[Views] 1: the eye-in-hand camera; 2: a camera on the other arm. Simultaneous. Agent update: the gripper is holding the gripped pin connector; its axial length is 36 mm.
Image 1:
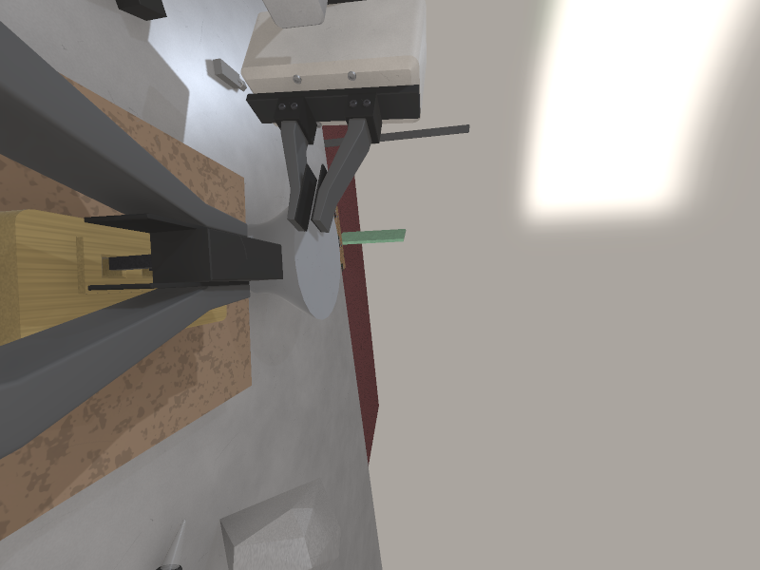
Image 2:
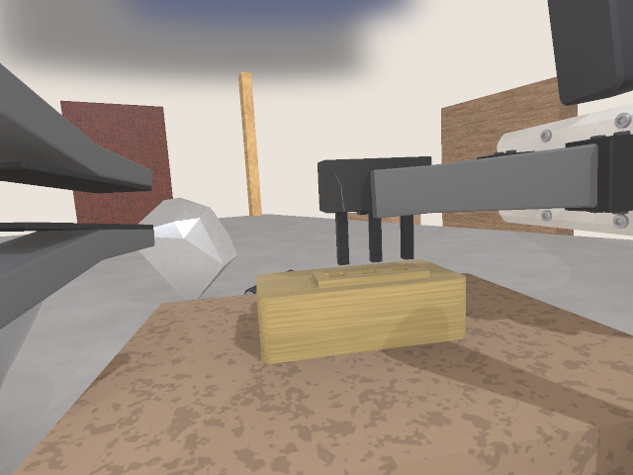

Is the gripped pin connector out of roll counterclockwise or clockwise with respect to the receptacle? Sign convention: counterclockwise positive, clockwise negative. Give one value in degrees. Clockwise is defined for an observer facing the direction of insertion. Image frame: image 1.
1
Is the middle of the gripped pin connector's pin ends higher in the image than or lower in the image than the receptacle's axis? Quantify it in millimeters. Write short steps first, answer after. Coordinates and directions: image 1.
Leading end at (154, 265), receptacle at (151, 268)
Gap along the axis ≈ 3.7 mm
Pushed straight in, it lands at (144, 265)
Its miss has a component of 2.6 px toward the top of the picture
Scale that way ≈ 2.99 px/mm
Offset = 2.6 / 2.99 = 0.9 mm
=> 0.9 mm higher
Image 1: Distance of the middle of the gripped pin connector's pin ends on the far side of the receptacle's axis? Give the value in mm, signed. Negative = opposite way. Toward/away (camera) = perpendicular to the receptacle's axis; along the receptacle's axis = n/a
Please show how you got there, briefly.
Image 1: leading end at (154, 265), receptacle at (151, 268)
Image 2: leading end at (375, 261), receptacle at (368, 271)
Let g be the gap along the axis, d the offset away from image 1's camera, and s the offset downward in image 1
s ≈ -0.9 mm
In image 1 it looks 0.7 mm out along the axis: 0.69 g + 0.73 d = 0.7
In image 2 it looks 3.6 mm out along the axis: 0.98 g - 0.08 d + 0.21 s = 3.6
Solving: g = 3.7 mm, d = -2.5 mm
=> -2.5
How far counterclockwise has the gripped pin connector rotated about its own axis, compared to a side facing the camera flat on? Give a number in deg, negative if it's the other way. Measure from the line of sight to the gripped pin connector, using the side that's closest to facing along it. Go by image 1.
-6
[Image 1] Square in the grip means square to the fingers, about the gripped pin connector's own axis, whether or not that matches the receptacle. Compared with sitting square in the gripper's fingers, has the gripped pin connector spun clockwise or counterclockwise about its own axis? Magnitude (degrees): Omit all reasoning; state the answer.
0°
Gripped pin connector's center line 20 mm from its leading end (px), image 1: (208, 261)
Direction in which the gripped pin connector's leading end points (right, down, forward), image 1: [-0.99, 0.05, 0.15]
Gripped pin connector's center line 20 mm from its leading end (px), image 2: (374, 205)
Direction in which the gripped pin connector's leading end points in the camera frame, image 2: [0.05, 0.99, 0.15]
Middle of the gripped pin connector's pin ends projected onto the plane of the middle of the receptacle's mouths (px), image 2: (376, 271)
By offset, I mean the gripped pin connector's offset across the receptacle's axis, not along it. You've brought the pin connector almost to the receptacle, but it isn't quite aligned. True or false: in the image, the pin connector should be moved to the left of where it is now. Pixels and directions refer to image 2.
True
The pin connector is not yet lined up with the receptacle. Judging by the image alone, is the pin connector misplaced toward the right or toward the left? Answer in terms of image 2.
Toward the right
